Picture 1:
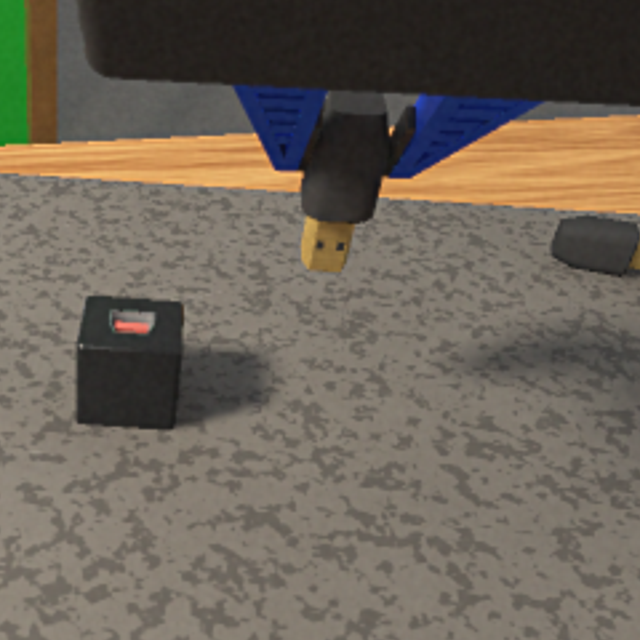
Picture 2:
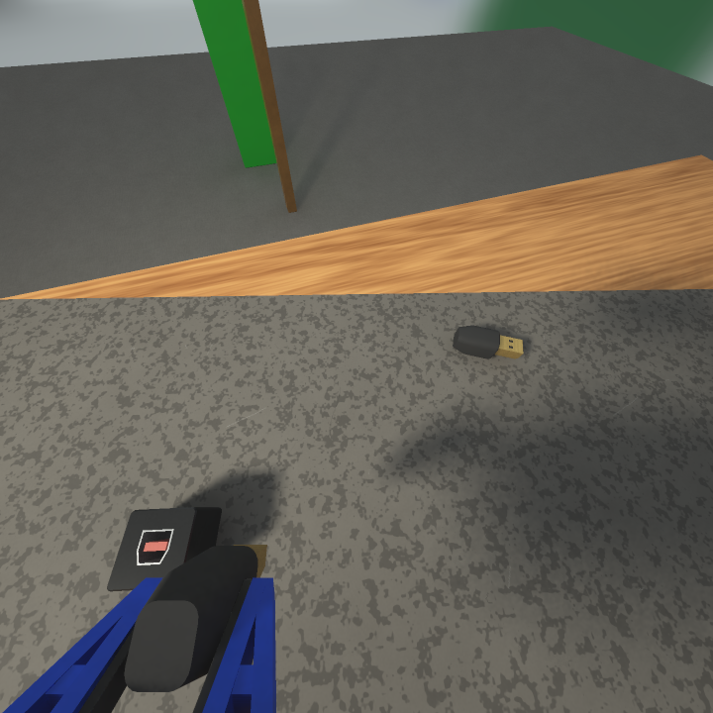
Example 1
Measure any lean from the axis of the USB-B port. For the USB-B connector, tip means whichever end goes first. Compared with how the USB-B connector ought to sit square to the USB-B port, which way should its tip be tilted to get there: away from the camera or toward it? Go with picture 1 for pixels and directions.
Toward it
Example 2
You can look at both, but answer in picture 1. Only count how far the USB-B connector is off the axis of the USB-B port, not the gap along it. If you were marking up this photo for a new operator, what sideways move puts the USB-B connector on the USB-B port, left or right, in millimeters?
Left, 34 mm
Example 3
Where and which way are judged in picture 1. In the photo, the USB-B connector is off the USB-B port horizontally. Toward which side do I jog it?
The left side
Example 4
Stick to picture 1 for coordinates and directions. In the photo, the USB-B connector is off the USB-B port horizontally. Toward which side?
The right side
